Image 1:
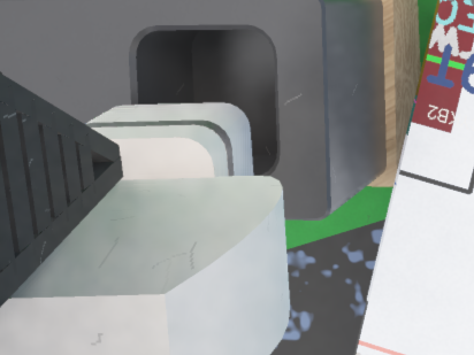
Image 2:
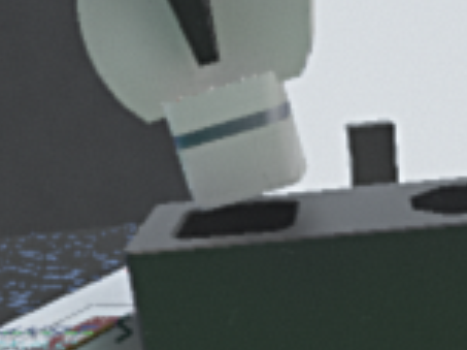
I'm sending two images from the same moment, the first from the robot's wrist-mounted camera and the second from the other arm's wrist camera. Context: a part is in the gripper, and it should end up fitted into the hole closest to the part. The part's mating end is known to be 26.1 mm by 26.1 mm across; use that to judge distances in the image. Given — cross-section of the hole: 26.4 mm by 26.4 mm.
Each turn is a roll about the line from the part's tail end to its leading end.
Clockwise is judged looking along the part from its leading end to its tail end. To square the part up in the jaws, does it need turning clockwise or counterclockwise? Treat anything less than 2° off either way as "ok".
ok
